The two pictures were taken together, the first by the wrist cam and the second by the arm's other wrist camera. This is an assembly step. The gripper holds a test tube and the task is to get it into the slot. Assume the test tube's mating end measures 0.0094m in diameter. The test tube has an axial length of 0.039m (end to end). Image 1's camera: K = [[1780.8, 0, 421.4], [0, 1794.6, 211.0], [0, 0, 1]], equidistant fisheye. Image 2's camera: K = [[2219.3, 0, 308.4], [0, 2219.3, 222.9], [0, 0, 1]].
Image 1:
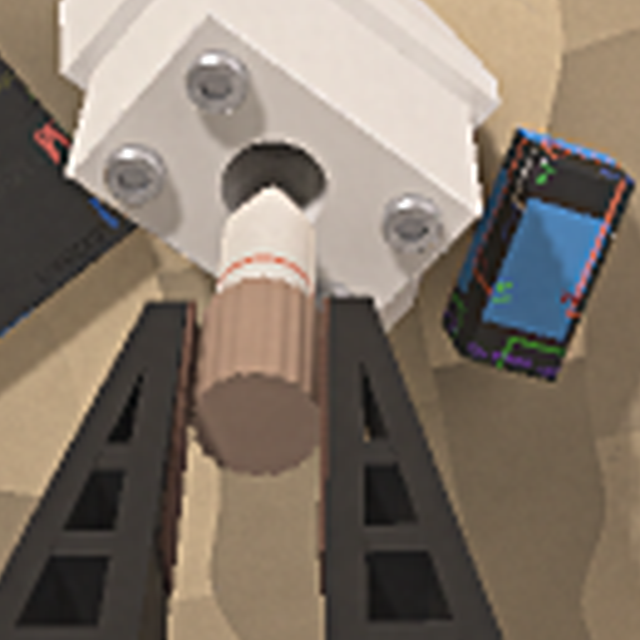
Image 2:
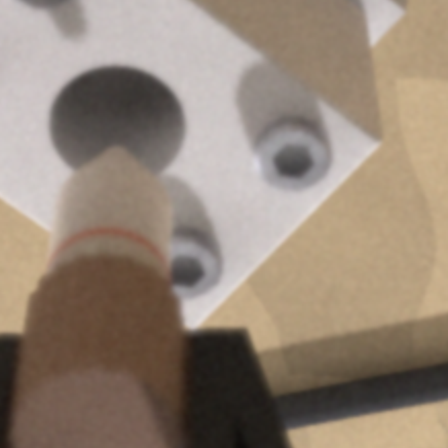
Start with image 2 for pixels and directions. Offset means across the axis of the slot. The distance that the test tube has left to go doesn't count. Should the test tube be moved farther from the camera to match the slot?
No
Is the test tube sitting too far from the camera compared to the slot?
Yes
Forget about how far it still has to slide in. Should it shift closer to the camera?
Yes
